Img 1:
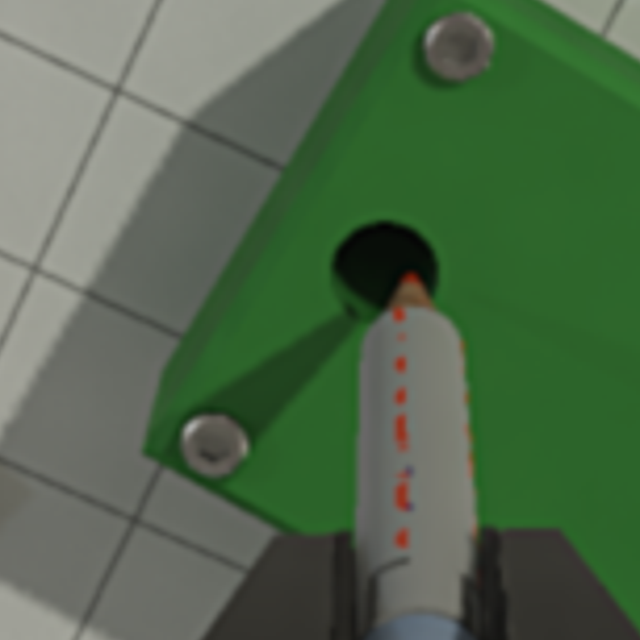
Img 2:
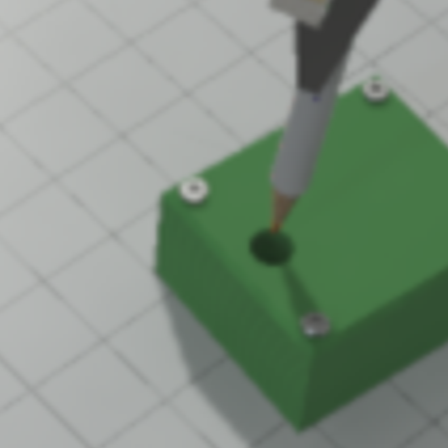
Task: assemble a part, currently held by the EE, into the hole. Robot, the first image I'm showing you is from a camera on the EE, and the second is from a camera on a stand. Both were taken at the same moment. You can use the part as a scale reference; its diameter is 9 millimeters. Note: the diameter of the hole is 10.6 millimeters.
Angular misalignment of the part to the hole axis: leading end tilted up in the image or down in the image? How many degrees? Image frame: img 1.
Up, 5 degrees
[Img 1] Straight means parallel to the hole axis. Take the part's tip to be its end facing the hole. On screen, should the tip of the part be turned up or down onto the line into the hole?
down
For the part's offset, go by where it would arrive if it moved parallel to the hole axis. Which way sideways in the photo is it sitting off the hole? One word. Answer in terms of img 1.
right
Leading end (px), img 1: (410, 277)
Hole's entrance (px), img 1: (384, 274)
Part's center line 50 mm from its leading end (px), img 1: (415, 491)
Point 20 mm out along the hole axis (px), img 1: (388, 327)
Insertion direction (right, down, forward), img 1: [0.00, -0.32, 0.95]
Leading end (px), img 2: (275, 231)
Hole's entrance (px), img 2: (271, 247)
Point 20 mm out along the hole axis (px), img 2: (279, 193)
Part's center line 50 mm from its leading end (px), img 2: (314, 100)
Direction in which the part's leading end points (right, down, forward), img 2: [-0.14, 0.61, 0.78]
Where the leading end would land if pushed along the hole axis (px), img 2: (273, 239)
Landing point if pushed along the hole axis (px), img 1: (409, 270)
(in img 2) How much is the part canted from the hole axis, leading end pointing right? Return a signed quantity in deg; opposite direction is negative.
-5
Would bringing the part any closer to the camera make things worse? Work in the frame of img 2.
No
